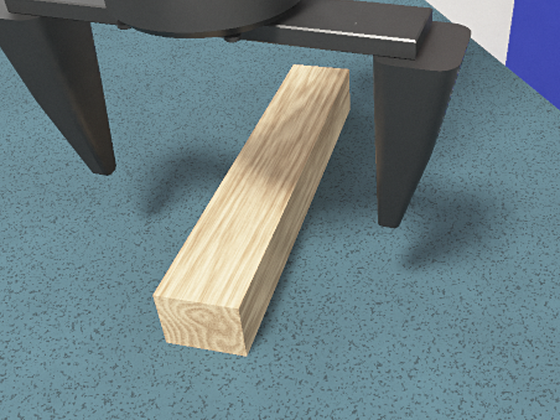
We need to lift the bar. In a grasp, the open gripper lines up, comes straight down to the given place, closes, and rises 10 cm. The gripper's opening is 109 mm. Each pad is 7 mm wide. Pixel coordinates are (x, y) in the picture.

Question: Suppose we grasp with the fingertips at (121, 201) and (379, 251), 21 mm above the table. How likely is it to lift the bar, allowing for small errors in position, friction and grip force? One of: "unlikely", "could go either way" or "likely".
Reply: likely
